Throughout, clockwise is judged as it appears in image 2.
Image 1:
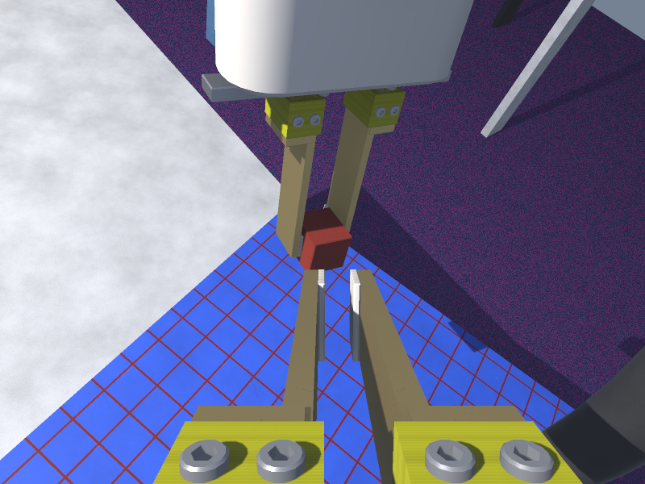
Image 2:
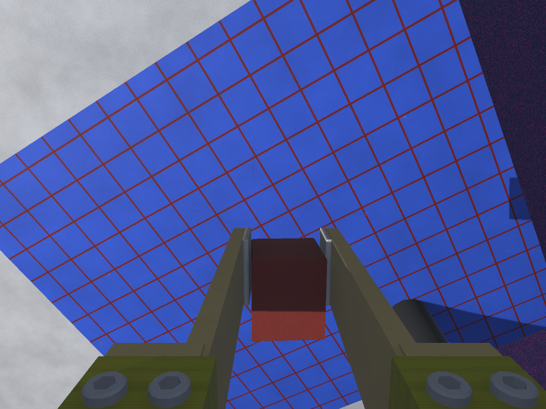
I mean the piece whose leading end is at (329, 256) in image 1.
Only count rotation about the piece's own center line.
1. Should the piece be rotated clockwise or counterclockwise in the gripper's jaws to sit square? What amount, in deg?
Clockwise, 3°
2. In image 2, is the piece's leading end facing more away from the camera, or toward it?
Away
